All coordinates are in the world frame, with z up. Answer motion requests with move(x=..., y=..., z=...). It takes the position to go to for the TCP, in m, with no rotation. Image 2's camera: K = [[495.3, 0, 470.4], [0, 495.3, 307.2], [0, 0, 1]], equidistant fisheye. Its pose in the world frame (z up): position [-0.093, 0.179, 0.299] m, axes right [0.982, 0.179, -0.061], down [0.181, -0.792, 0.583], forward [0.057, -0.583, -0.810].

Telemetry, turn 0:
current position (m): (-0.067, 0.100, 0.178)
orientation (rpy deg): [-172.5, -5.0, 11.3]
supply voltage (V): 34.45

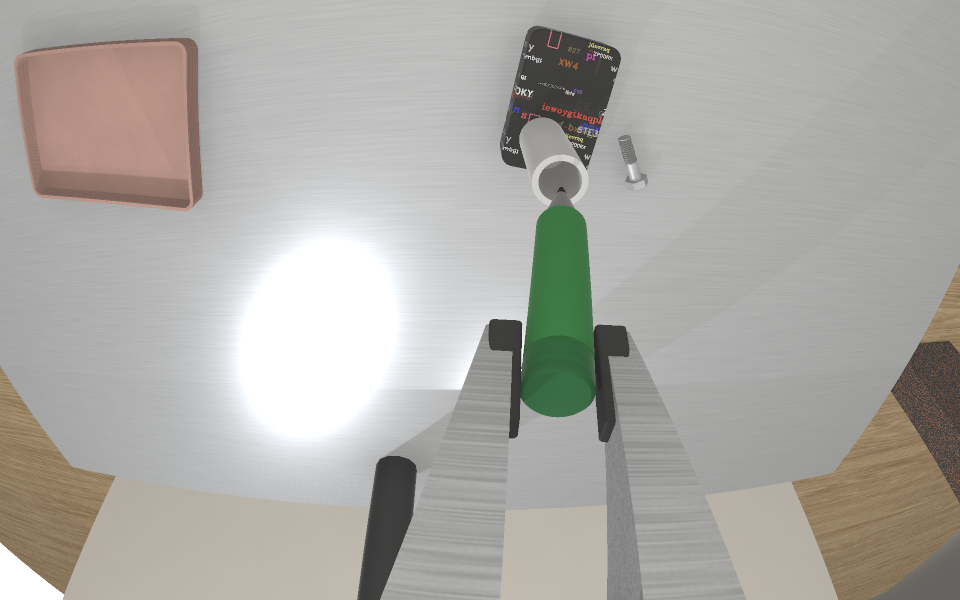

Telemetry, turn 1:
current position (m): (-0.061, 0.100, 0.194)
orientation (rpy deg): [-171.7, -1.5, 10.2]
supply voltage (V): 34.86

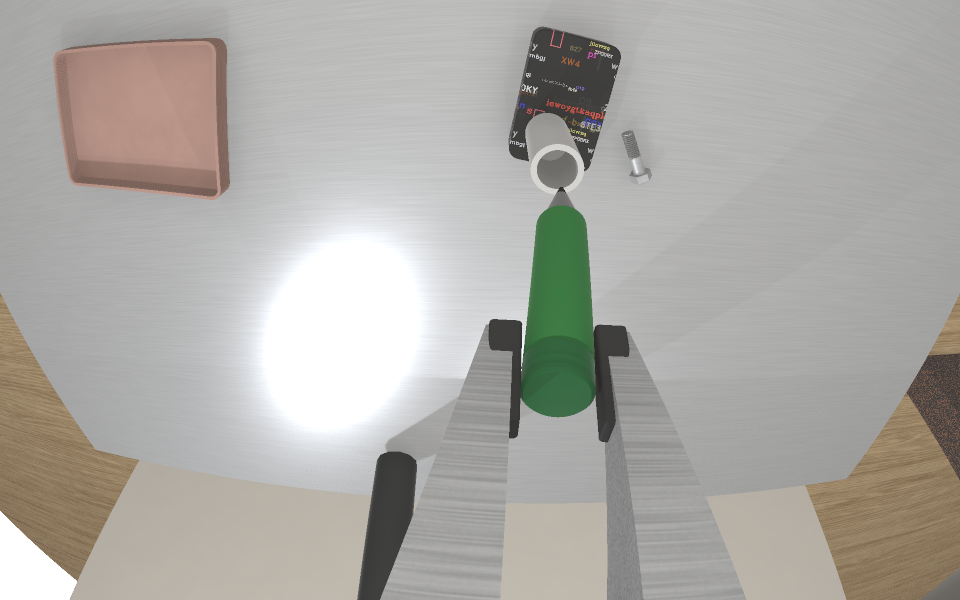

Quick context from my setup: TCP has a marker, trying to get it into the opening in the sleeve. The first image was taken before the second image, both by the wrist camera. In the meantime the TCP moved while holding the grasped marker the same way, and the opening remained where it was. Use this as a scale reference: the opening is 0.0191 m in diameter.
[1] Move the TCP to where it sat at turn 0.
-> move(x=-0.067, y=0.100, z=0.178)
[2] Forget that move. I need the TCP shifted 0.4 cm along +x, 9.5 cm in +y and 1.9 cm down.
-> move(x=-0.057, y=0.195, z=0.175)
